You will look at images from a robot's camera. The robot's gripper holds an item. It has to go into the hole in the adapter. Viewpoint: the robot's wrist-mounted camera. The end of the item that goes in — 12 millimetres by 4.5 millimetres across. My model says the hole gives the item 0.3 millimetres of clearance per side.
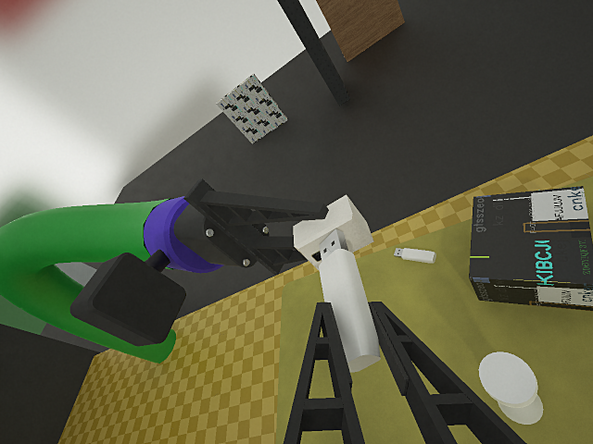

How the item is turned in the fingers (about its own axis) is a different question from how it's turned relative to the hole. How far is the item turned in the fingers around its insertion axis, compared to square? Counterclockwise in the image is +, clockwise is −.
-32°
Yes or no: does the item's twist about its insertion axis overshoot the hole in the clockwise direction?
No
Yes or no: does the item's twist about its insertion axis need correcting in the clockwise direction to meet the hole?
Yes
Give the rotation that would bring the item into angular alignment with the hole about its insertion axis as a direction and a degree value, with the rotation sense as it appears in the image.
clockwise 20 deg
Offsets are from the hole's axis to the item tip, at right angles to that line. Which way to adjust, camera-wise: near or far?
Far.
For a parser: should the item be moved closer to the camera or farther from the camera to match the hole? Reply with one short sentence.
It should be moved farther from the camera.
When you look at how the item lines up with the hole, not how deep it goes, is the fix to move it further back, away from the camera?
Yes
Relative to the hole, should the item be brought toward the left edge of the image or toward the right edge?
It should be brought toward the left edge.
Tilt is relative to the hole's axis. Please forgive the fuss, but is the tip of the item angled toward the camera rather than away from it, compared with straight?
Yes
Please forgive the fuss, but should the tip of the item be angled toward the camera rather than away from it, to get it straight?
No
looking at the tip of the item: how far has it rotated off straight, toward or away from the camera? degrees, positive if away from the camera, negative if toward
-6°
